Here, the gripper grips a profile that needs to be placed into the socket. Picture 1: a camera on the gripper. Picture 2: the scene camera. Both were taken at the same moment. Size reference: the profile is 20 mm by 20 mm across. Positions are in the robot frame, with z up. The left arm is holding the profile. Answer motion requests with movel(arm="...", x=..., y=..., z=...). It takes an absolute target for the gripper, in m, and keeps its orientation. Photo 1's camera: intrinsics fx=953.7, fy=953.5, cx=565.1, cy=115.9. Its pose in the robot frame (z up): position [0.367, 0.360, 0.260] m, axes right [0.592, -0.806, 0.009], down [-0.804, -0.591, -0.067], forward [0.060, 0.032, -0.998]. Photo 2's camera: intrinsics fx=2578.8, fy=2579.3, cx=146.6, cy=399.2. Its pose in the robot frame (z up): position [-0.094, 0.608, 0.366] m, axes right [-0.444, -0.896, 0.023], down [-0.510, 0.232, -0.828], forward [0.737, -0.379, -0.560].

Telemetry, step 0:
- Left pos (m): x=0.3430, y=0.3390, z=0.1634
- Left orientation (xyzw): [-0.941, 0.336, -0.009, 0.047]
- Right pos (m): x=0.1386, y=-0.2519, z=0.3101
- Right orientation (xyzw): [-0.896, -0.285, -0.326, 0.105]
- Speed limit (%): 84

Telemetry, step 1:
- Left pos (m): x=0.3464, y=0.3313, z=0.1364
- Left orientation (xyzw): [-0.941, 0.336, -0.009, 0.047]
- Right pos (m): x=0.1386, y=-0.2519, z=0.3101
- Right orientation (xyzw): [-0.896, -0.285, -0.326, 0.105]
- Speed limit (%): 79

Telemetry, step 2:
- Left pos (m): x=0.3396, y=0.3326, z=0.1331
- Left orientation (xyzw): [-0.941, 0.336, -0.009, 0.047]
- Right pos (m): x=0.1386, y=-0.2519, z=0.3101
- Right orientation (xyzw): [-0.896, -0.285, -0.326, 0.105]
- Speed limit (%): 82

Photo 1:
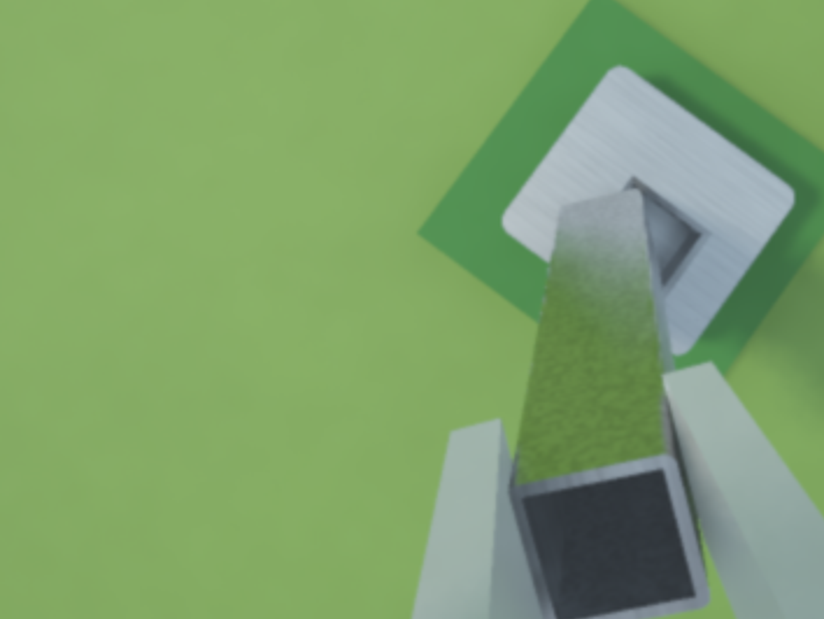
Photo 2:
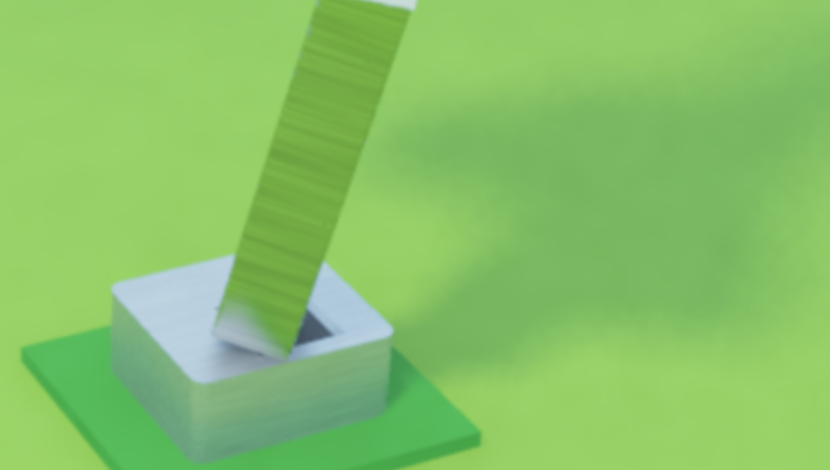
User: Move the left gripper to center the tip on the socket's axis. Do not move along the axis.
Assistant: movel(arm="left", x=0.3431, y=0.3245, z=0.1331)
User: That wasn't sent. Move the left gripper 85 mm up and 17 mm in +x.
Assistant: movel(arm="left", x=0.3566, y=0.3326, z=0.2181)
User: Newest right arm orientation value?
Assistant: [-0.896, -0.285, -0.326, 0.105]
